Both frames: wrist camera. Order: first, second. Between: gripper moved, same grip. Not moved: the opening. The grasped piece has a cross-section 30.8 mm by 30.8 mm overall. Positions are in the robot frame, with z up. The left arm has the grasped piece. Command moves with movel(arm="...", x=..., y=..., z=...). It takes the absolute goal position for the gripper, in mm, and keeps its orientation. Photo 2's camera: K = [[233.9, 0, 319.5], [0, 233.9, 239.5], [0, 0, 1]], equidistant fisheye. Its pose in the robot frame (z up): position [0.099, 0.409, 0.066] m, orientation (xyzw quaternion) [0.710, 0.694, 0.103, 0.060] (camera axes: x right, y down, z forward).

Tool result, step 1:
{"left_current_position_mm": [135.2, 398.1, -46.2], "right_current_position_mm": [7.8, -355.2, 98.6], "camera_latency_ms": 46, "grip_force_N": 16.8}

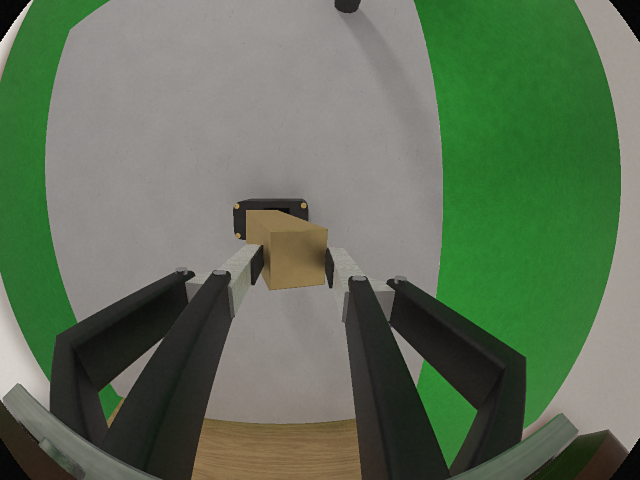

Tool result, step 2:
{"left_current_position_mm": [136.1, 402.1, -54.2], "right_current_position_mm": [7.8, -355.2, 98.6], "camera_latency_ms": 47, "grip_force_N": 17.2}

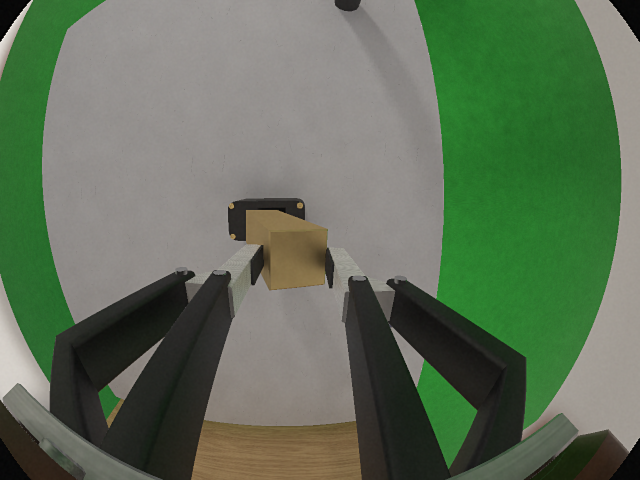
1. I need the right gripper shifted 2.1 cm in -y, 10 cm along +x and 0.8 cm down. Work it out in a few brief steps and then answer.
Now at [7.8, -355.2, 98.6]
Move by [100.0, -21.0, -8.0]
x: 7.8 + 100.0 = 107.8
y: -355.2 - 21.0 = -376.2
z: 98.6 - 8.0 = 90.6
Answer: movel(arm="right", x=107.8, y=-376.2, z=90.6)
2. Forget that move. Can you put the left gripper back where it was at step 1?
movel(arm="left", x=135.2, y=398.1, z=-46.2)
